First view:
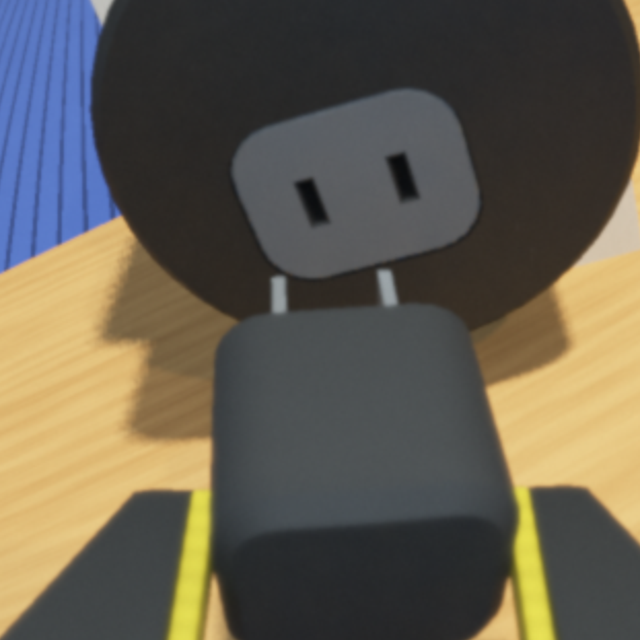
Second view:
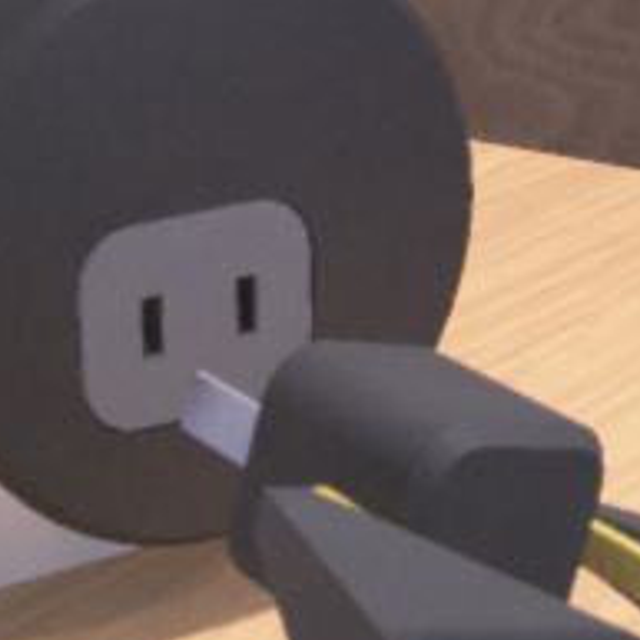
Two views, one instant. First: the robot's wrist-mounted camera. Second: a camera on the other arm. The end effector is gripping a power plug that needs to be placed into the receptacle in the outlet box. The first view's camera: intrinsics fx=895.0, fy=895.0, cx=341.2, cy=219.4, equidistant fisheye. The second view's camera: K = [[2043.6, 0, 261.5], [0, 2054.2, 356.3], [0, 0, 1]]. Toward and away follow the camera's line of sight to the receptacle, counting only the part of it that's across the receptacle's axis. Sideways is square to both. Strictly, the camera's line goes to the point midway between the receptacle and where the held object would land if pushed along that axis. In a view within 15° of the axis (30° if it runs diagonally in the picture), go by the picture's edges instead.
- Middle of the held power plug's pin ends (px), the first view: (331, 292)

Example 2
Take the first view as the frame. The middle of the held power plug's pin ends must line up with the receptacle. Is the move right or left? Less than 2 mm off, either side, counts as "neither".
Right
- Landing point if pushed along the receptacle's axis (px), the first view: (333, 224)
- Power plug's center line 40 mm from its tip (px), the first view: (364, 565)
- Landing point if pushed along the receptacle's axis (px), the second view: (166, 357)
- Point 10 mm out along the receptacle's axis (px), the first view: (357, 231)
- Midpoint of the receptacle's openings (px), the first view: (357, 190)
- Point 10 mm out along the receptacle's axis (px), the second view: (244, 341)

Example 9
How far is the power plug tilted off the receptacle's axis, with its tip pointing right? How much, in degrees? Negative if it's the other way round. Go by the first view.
-5

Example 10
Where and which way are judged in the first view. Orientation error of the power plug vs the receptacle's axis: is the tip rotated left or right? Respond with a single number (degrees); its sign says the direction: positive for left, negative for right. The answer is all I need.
5
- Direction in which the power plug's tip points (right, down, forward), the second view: [-0.59, -0.33, 0.74]
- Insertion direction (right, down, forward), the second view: [-0.52, -0.30, 0.80]

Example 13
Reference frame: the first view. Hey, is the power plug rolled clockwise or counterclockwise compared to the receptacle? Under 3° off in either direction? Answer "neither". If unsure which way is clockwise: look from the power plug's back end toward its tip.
Clockwise

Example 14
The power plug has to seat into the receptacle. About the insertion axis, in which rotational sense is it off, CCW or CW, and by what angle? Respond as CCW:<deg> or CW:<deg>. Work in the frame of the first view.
CW:17

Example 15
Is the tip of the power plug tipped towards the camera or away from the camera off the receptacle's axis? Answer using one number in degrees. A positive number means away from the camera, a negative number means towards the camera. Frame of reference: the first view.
-1
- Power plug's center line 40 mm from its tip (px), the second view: (478, 543)
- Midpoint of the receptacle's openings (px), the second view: (200, 316)
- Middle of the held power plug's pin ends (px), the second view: (235, 399)

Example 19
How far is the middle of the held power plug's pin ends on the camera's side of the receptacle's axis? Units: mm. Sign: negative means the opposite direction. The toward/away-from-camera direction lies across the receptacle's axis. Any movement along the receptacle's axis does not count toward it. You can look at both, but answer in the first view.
-5.3
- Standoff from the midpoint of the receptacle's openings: 15.6 mm
